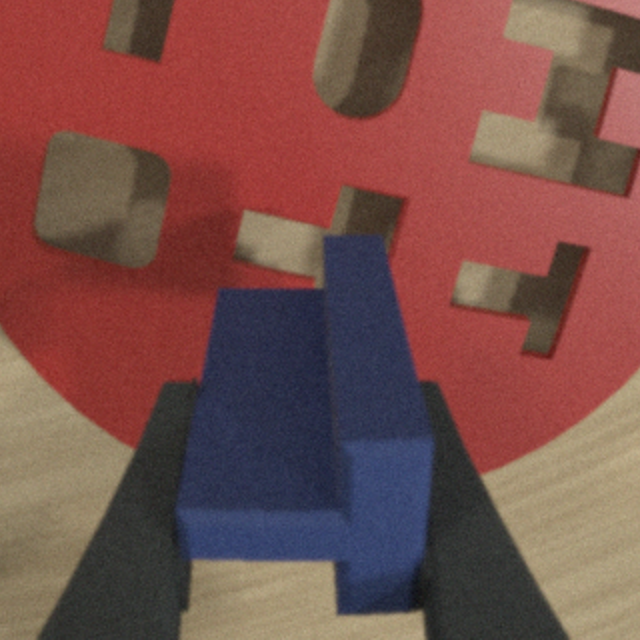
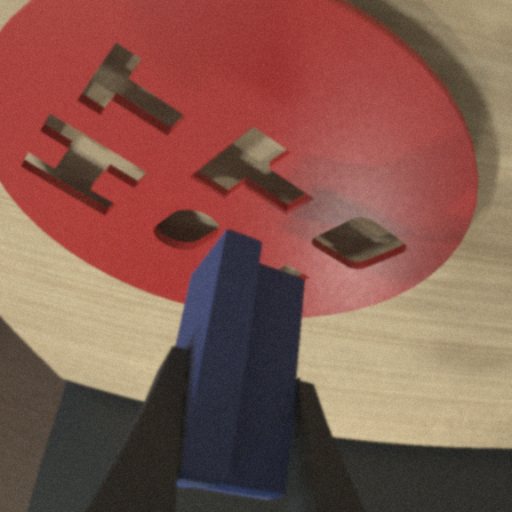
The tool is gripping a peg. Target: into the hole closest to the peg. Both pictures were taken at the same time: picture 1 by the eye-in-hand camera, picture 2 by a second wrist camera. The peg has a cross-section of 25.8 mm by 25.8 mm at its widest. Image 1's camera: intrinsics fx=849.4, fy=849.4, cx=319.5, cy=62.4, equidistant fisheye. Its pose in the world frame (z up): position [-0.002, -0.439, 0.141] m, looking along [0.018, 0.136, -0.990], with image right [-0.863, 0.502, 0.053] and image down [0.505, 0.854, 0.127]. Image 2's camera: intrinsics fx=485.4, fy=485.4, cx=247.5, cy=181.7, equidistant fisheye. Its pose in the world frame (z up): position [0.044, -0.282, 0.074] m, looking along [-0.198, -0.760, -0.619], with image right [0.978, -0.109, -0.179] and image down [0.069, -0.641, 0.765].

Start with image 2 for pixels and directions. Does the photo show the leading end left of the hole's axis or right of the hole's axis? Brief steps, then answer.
Leading end at [254, 266], hole at [261, 181]
Gap along the axis ≈ 26.3 mm
Pushed straight in, it lands at [270, 187]
Its miss has a component of 10.2 px right
Scale that way ≈ 3.5 px/mm
Offset = 10.2 / 3.5 = 2.9 mm
So: right
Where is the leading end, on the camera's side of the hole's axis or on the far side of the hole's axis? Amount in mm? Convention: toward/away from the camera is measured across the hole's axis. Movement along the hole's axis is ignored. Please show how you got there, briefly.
Image 2: leading end at [254, 266], hole at [261, 181]
Image 1: leading end at [299, 305], hole at [312, 254]
Let g be the gap along the axis, d the offset away from image 2's camera, and s the offset to the right in image 2
s ≈ 2.9 mm
In image 2 it looks 21.7 mm out along the axis: 0.78 g + 0.62 d - 0.01 s = 21.7
In image 1 it looks 8.0 mm out along the axis: 0.35 g - 0.92 d + 0.19 s = 8.0
Solving: g = 26.3 mm, d = 1.9 mm
So: far side, 1.9 mm
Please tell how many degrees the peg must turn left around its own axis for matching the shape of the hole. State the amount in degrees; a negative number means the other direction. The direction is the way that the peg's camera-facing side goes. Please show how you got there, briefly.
Across its leading end, its midline runs from [212, 251] to [294, 280]
Matched to the hole, that would run from [217, 247] to [288, 284]
So it's rolled about 14° left
So: -14
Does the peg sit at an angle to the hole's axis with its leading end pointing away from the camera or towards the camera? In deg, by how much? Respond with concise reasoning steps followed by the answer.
If it were straight, the peg would be seen about 61° from end-on
It's seen about 59° from end-on
Its back end leans 61 - 59 = 2° towards the camera, so its leading end points away from the camera
So: away, 2°
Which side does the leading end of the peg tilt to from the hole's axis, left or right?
left
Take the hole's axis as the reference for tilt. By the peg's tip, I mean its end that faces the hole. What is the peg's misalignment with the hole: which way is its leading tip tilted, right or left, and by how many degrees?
Left, 3 degrees
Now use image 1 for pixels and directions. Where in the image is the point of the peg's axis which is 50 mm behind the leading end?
[301, 506]
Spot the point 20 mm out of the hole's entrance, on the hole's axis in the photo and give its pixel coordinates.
[318, 295]
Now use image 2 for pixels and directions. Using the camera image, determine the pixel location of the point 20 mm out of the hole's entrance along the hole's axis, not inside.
[248, 240]
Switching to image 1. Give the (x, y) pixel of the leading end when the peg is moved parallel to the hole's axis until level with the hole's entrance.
[295, 250]
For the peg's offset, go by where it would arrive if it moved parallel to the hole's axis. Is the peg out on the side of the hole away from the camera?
No
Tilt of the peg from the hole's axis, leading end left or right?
right
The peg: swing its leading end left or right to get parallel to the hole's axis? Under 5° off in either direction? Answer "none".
none
